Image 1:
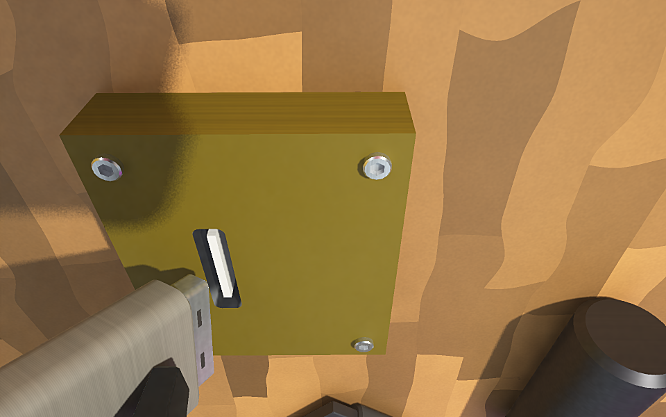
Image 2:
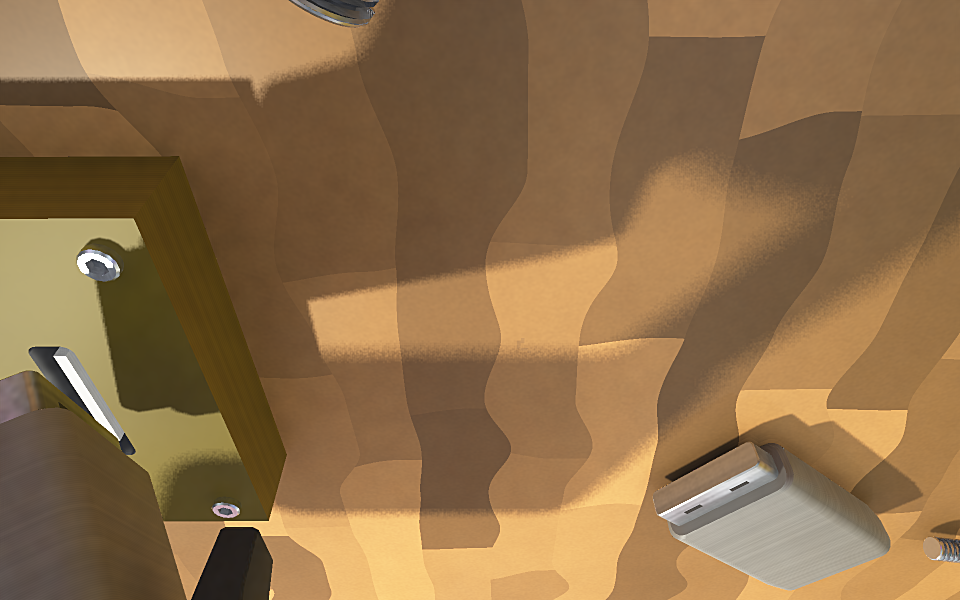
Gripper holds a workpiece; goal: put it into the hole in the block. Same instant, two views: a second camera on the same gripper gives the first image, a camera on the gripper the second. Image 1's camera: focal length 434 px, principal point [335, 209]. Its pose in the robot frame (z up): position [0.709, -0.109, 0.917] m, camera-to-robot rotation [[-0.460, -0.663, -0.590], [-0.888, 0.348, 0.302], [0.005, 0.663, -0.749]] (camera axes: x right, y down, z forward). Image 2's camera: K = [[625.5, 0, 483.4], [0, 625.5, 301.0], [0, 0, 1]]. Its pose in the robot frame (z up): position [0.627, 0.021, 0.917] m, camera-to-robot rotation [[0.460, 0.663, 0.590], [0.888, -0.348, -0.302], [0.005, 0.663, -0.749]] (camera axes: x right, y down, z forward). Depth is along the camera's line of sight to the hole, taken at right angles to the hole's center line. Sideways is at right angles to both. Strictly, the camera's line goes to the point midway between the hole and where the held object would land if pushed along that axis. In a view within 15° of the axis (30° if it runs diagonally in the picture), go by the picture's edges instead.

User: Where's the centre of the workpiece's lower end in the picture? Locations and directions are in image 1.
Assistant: [202, 325]

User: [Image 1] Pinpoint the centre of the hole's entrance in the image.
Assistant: [219, 272]

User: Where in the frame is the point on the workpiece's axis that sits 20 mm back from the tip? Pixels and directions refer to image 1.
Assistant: [108, 397]

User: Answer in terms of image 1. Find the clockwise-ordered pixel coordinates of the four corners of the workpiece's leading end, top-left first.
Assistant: [187, 271], [209, 281], [215, 375], [195, 364]

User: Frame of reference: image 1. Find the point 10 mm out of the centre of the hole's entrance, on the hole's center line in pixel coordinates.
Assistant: [208, 315]

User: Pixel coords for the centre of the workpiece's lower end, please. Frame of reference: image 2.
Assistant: [58, 416]

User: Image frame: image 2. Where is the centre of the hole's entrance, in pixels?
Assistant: [86, 405]

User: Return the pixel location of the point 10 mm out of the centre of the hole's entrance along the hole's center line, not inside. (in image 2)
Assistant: [49, 468]

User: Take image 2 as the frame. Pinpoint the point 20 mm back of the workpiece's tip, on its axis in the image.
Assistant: [95, 571]

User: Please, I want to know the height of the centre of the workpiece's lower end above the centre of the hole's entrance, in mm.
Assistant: 7 mm

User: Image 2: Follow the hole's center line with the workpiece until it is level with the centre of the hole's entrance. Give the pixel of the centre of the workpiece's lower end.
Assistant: [87, 371]

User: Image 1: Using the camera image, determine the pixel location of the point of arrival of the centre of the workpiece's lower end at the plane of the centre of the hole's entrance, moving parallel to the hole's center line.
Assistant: [210, 294]

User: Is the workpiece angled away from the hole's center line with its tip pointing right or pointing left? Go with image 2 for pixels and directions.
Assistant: left

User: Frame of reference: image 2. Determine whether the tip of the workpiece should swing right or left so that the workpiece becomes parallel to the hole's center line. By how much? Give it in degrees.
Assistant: right, 33.7°

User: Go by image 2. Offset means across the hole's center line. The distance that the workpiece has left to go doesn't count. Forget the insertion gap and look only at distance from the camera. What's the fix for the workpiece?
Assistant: Move it away from the camera.

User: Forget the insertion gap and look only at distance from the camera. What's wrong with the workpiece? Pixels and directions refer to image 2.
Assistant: Too close to the camera.

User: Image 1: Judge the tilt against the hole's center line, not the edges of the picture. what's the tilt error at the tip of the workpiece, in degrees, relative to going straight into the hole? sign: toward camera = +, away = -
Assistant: -6.9°

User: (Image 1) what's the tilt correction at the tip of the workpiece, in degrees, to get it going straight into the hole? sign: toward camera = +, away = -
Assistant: +6.9°
